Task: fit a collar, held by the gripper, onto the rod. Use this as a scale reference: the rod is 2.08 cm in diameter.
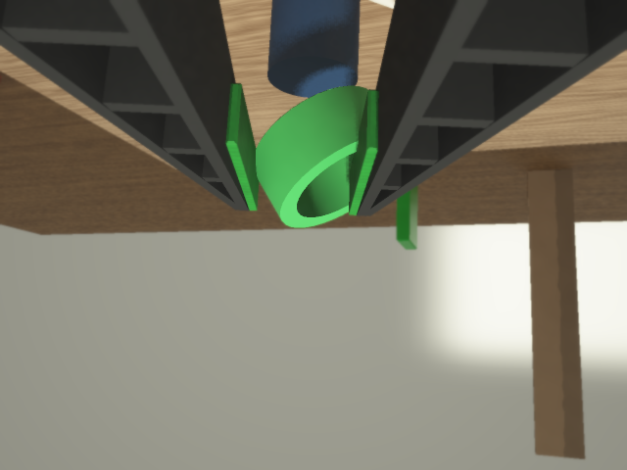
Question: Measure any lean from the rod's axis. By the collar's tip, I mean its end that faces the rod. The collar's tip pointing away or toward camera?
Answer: away

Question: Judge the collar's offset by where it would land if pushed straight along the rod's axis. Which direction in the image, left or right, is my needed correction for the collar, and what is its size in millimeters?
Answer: Left, 1.2 mm

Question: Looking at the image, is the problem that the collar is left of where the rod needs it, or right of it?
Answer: It's right of it.

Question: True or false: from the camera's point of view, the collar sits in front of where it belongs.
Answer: True

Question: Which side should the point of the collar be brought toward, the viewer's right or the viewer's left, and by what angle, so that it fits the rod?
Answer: The viewer's right, 31°

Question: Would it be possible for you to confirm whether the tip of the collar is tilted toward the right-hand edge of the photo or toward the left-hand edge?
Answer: It is tilted toward the left-hand edge.
